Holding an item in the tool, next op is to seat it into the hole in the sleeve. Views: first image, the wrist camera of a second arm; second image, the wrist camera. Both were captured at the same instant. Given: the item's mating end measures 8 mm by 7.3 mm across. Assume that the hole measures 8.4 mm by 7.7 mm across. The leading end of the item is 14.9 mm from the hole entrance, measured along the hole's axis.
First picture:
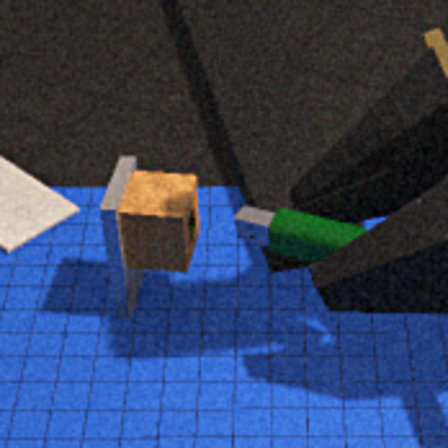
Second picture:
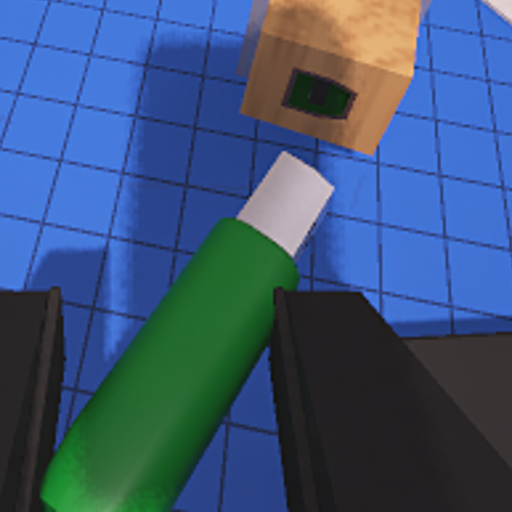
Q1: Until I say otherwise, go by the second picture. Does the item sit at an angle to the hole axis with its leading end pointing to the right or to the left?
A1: Right

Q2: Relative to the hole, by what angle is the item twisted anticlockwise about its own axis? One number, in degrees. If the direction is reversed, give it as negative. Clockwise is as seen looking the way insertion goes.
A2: 4

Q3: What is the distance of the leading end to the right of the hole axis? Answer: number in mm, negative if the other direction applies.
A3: 0

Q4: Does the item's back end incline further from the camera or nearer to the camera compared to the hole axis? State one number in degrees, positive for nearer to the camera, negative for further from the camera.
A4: 6

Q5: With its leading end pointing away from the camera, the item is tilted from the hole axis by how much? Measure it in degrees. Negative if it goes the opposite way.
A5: 6

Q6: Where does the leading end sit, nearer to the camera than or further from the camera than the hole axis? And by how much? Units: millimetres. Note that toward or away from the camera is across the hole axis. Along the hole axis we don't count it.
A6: 3 mm nearer

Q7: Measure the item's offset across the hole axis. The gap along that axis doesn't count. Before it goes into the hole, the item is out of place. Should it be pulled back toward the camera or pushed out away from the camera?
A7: Pushed out
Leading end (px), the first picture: x=240, y=220
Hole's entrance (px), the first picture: x=191, y=224
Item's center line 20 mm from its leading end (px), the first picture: x=300, y=235
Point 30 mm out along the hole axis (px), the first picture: x=290, y=233
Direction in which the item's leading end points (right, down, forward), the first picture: [-0.89, -0.28, 0.35]
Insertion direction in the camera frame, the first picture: [-0.99, -0.10, 0.09]
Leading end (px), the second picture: x=305, y=183
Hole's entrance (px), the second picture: x=319, y=96
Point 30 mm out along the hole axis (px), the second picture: x=275, y=314
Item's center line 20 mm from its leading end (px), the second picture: x=219, y=315
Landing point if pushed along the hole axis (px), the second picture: x=324, y=85
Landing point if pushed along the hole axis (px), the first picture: x=191, y=216

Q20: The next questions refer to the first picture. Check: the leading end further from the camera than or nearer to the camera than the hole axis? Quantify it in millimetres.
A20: 2 mm nearer

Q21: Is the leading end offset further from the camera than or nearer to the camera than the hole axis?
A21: Nearer
